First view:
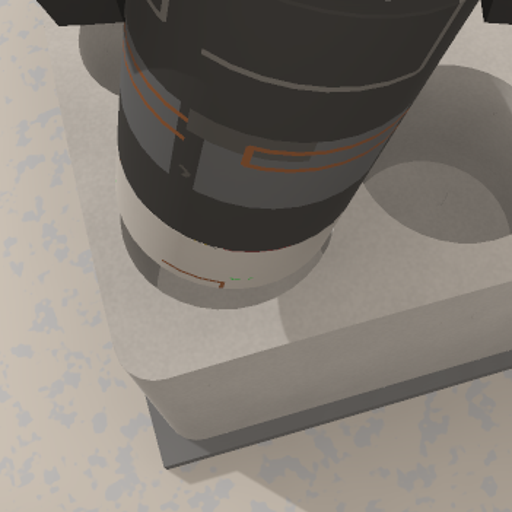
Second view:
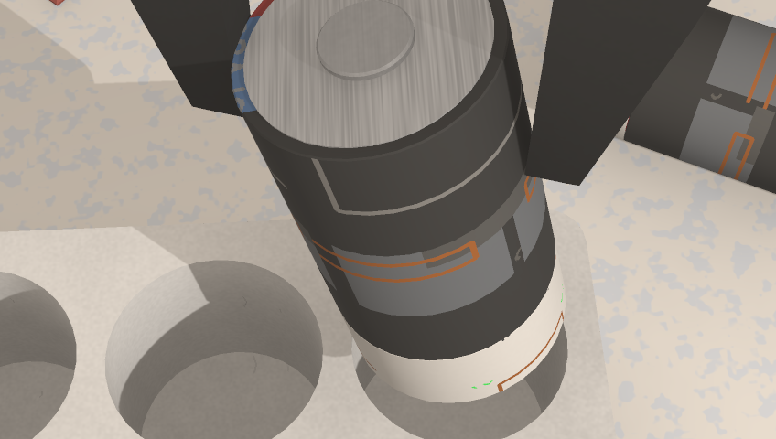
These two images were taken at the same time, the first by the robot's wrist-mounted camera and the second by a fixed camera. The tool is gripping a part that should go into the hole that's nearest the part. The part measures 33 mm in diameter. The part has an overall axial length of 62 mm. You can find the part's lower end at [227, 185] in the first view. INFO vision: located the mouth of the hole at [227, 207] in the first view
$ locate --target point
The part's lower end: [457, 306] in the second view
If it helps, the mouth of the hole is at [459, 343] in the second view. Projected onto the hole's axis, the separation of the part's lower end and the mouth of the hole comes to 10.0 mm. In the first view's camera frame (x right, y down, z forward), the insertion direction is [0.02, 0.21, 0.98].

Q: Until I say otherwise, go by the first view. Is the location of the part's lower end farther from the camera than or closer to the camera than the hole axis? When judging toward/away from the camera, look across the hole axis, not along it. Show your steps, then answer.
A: The first view: tip at [227, 185], hole at [227, 207]
The second view: tip at [457, 306], hole at [459, 343]
Let g be the gap along the axis, d the offset away from the first view's camera, and s the offset to the right in the first view
s ≈ 0.8 mm
In the first view it looks 3.2 mm out along the axis: 0.45 g + 0.89 d - 0.01 s = 3.2
In the second view it looks 5.6 mm out along the axis: 0.44 g - 0.89 d - 0.09 s = 5.6
Solving: g = 10.0 mm, d = -1.4 mm
Final answer: Closer

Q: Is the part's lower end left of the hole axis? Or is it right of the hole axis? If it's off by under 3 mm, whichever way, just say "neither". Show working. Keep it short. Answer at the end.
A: Tip at [227, 185], hole at [227, 207]
Gap along the axis ≈ 10.0 mm
Pushed straight in, it lands at [233, 214]
Its miss has a component of 4.8 px right
Scale that way ≈ 6.34 px/mm
Offset = 4.8 / 6.34 = 0.8 mm
Final answer: neither
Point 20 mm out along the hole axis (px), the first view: [214, 143]
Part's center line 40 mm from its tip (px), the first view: [282, 15]
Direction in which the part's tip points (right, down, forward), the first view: [-0.20, 0.21, 0.96]
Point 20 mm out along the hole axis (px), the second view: [466, 283]
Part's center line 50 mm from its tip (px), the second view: [387, 103]
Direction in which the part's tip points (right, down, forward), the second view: [0.22, 0.55, 0.81]
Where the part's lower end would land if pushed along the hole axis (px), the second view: [454, 335]

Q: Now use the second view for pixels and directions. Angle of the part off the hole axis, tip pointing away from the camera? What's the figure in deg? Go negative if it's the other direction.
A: -1
